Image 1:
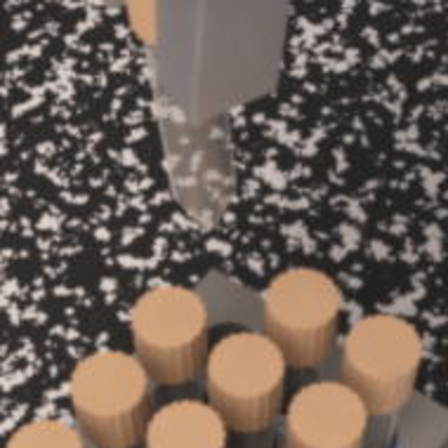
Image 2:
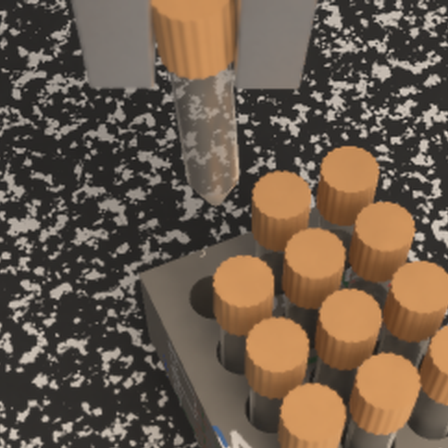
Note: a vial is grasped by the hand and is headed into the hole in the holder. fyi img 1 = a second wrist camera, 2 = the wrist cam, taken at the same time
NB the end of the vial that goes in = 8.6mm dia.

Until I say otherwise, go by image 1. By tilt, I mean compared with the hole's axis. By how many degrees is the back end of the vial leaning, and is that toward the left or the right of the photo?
4°, toward the left.
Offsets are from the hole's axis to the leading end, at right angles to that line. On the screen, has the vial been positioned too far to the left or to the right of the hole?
It has been positioned too far to the left.
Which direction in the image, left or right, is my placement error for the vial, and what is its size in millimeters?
Left, 2.2 mm
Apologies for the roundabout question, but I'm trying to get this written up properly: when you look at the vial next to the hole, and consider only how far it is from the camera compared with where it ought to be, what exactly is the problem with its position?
It's too close to the camera
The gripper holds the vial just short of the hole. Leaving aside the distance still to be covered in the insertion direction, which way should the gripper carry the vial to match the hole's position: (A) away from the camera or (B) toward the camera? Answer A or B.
A
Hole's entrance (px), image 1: [227, 348]
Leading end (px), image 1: [209, 223]
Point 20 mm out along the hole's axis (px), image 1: [226, 276]
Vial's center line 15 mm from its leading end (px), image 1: [197, 146]
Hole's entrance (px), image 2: [214, 297]
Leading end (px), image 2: [216, 200]
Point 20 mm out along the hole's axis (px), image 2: [212, 240]
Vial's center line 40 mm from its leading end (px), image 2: [195, 24]
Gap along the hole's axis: 35.6 mm
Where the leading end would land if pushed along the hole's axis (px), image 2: [218, 309]
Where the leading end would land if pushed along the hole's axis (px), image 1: [215, 359]
